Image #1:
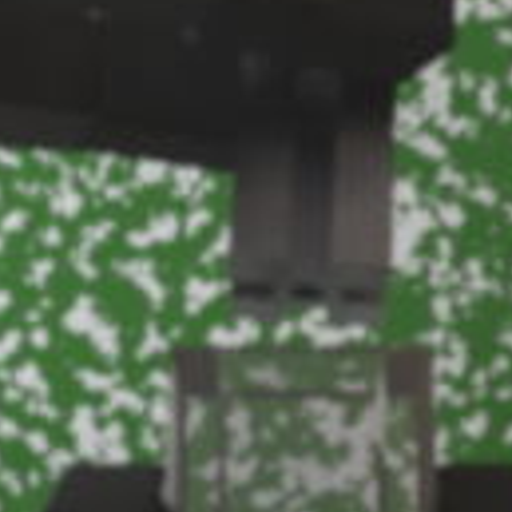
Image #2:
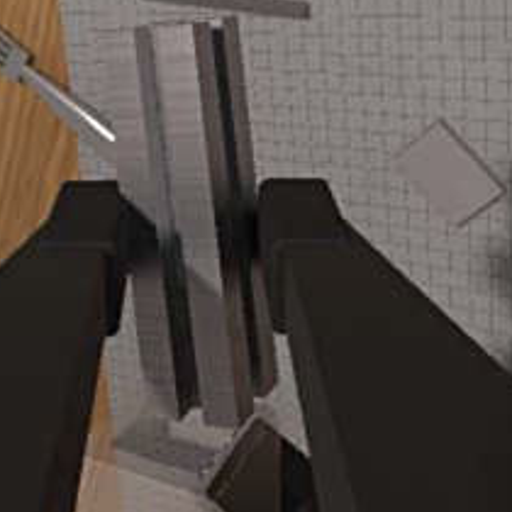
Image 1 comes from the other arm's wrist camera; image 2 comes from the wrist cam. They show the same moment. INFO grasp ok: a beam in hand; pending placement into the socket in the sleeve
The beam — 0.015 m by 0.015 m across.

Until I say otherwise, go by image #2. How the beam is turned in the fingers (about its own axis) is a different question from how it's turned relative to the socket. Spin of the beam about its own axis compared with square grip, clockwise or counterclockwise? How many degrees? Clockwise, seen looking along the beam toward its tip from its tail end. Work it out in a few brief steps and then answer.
Across its tip, its midline runs from (171, 392) to (259, 405)
Square in the fingers, that would run from (165, 404) to (263, 393)
So it's rolled about 28° clockwise
=> Clockwise, 28°
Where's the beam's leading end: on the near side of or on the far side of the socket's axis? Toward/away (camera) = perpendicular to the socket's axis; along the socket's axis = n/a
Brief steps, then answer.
Image #2: tip at (214, 398), socket at (179, 429)
Image #1: tip at (307, 293), socket at (301, 373)
Let g be the gap along the axis, d the offset away from image #2's camera, and s the offset to the right in image #2
s ≈ 5.5 mm
In image #2 it looks 4.0 mm out along the axis: 0.83 g + 0.55 d - 0.01 s = 4.0
In image #1 it looks 0.6 mm across the axis (right is positive): 0.88 d + 0.48 s = 0.6
Solving: g = 6.4 mm, d = -2.3 mm
=> Near side
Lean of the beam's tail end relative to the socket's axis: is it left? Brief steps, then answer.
Tip at (214, 398)
50 mm back along its center line: (176, 71)
If it were straight, that would be at (204, 74)
The difference has a component of 27.8 px left
At about 6.88 px/mm, that's 27.8 / 6.88 = 4.0 mm
Its tail end leans asin(4.0 / 50) = 5° that way, so its tip points right
=> Yes
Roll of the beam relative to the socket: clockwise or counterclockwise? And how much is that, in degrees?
Counterclockwise, 1°
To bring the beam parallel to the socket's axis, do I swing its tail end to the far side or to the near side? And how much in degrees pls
Near side, 6°
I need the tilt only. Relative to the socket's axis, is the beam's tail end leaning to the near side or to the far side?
Far side
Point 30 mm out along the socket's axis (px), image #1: (301, 93)
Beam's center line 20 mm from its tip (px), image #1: (317, 112)
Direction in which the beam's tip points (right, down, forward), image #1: [-0.05, 0.91, -0.40]
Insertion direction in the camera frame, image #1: [0.00, 0.96, -0.29]
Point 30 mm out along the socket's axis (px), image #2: (172, 245)
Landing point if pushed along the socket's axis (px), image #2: (215, 437)
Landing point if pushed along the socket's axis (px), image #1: (307, 358)
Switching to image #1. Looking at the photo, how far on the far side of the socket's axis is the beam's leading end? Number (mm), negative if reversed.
-5.9
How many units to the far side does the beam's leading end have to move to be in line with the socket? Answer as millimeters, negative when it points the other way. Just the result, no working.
5.9
